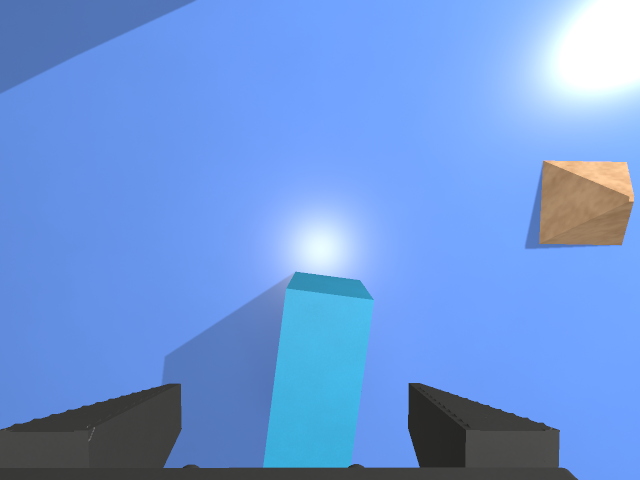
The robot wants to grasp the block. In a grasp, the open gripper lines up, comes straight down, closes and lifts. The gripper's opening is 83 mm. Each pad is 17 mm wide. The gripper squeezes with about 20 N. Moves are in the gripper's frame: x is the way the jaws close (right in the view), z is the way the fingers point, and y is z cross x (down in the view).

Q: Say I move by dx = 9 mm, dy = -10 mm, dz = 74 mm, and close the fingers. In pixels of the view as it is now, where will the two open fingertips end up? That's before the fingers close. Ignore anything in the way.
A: (248, 321) and (390, 321)

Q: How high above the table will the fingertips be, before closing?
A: 30 mm

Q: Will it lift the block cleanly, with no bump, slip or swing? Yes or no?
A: Yes
